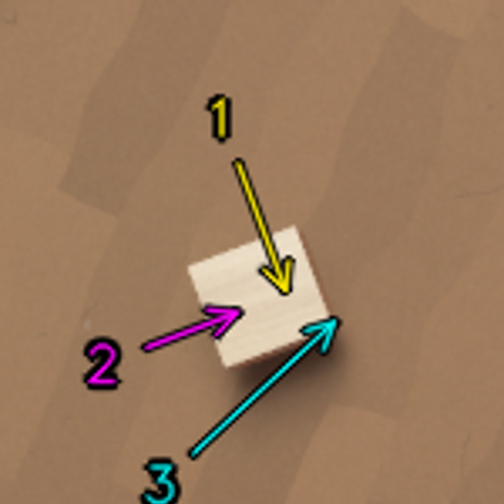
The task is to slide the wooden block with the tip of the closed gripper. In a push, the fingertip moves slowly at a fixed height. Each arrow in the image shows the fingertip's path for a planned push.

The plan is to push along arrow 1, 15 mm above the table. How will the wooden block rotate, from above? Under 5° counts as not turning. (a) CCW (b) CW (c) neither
b
